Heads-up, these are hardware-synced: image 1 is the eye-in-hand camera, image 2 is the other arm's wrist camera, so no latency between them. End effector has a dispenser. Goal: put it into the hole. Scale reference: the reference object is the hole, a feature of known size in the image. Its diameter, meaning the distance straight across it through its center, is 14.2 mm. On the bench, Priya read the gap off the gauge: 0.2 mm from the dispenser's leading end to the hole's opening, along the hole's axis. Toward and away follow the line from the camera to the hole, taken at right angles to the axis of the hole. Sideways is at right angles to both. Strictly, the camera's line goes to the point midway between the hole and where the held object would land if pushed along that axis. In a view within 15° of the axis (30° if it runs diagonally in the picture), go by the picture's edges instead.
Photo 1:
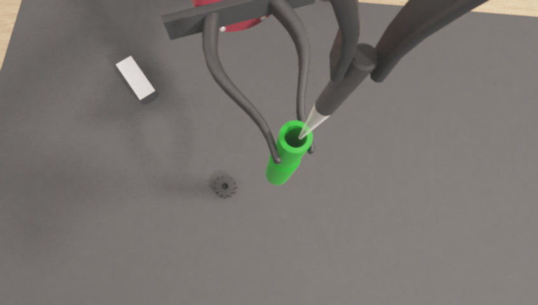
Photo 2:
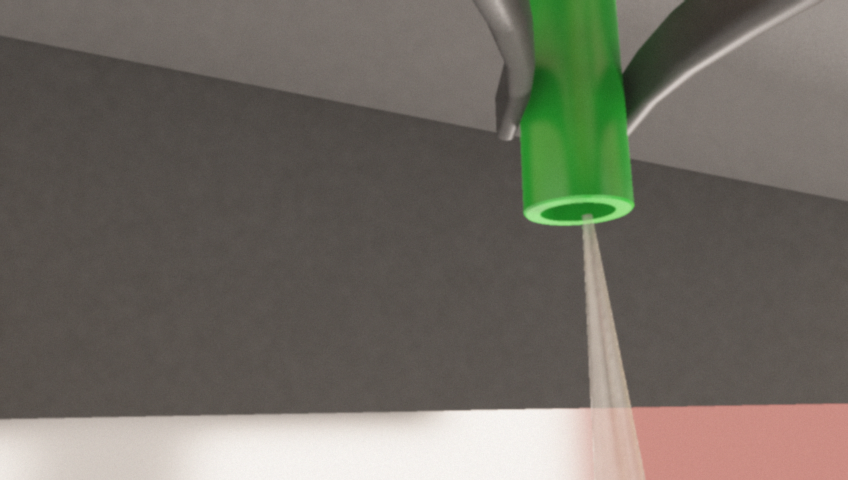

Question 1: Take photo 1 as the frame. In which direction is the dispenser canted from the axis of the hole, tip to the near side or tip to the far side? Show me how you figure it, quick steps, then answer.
Tip at (300, 137)
50 mm back along its center line: (322, 109)
If it were straight, that would be at (316, 109)
The difference has a component of 3.1 px to the far side
At about 2.06 px/mm, that's 3.1 / 2.06 = 1.5 mm
Its tail end leans asin(1.5 / 50) = 2° that way, so its tip points to the near side
Final answer: Near side
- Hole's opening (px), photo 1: (295, 136)
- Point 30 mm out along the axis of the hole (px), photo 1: (303, 121)
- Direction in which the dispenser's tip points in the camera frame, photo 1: [-0.12, 0.22, 0.97]
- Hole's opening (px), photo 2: (577, 212)
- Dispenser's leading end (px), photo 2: (587, 215)
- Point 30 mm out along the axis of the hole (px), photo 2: (587, 372)
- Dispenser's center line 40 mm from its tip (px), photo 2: (613, 429)
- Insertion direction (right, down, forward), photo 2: [0.00, -0.98, 0.22]
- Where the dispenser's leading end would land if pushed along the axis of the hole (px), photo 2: (586, 214)
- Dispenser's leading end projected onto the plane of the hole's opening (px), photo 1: (300, 137)
